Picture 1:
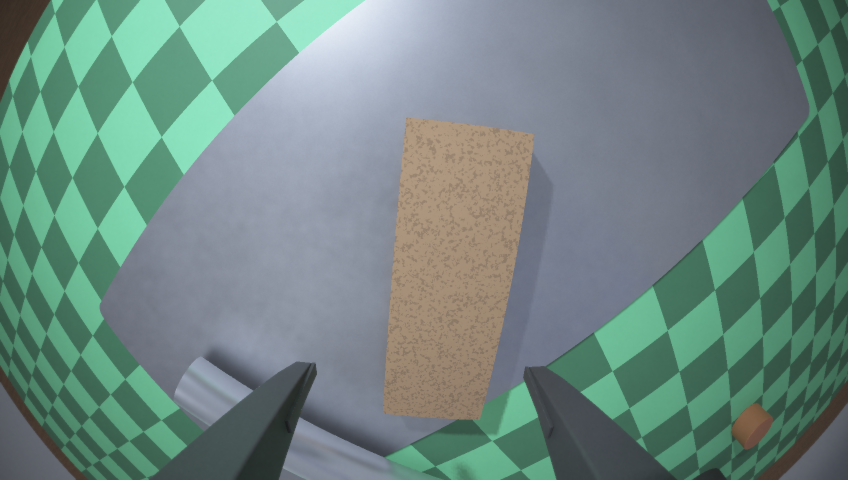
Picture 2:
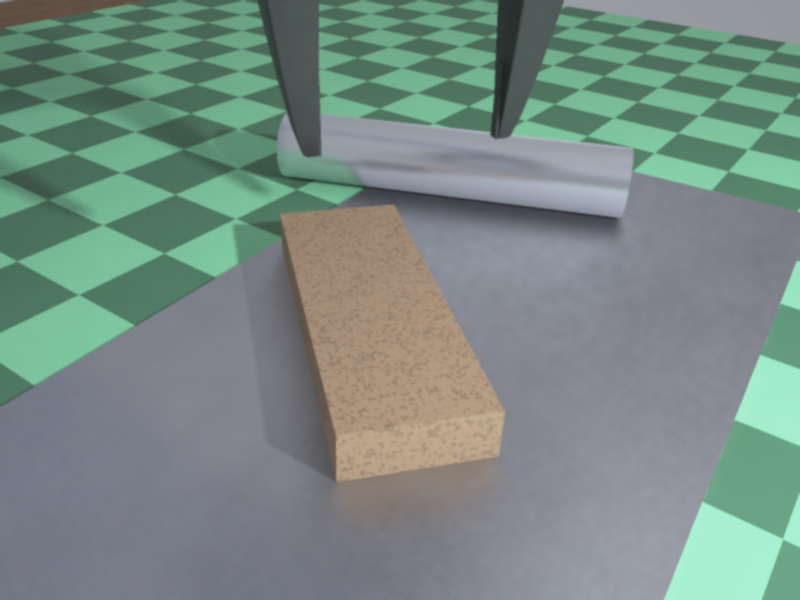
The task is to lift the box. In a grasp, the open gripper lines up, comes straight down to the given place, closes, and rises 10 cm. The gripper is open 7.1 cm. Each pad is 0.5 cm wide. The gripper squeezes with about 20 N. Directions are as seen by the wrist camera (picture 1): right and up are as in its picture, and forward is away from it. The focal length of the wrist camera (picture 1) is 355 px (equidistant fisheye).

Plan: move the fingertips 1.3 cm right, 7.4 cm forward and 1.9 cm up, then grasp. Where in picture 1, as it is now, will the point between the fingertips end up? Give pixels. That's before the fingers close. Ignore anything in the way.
(445, 288)

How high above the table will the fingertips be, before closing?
1.2 cm

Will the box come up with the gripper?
Yes

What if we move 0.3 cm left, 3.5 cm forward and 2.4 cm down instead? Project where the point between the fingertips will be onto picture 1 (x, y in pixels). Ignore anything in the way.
(415, 394)

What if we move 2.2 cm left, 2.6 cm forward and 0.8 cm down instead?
(366, 367)

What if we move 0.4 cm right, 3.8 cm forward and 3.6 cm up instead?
(431, 259)

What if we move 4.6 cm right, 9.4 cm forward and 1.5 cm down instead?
(497, 337)
